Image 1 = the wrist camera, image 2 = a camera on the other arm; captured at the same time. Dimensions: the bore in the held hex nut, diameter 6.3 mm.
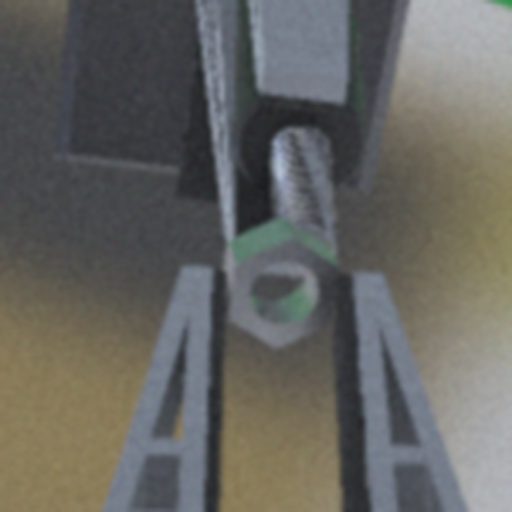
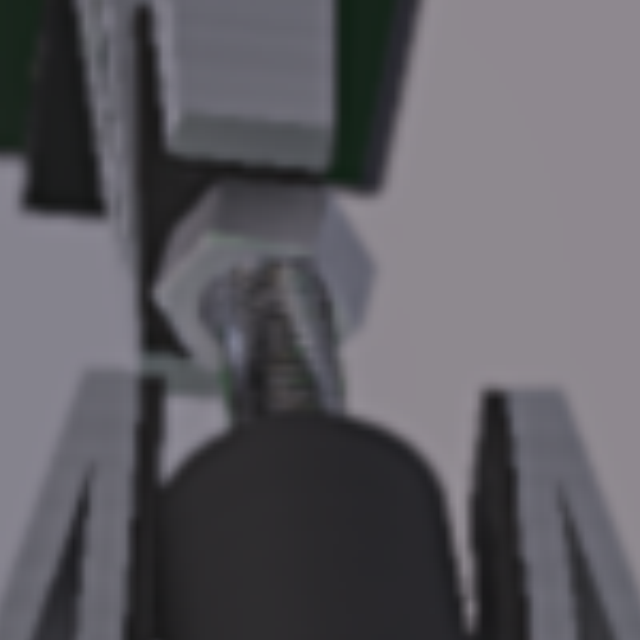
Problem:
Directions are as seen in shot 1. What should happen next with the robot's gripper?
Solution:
Swing the held hex nut's rear end 10 degrees left and 13 degrees away from the camera, pivoting on its leading end. Move the held hex nut 2.8 mm right. Then guide it straight on.
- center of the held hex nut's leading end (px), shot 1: (274, 270)
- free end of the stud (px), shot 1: (304, 251)
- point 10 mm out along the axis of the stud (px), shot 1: (306, 319)
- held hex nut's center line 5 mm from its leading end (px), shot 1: (283, 293)
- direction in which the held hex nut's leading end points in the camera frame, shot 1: [-0.13, -0.41, 0.90]
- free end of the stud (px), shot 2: (273, 301)
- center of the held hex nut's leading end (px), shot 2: (256, 314)
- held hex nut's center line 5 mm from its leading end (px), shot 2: (274, 252)
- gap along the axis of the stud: 2.7 mm
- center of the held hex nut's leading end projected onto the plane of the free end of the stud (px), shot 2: (259, 345)
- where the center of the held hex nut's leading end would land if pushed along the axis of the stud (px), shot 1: (274, 252)
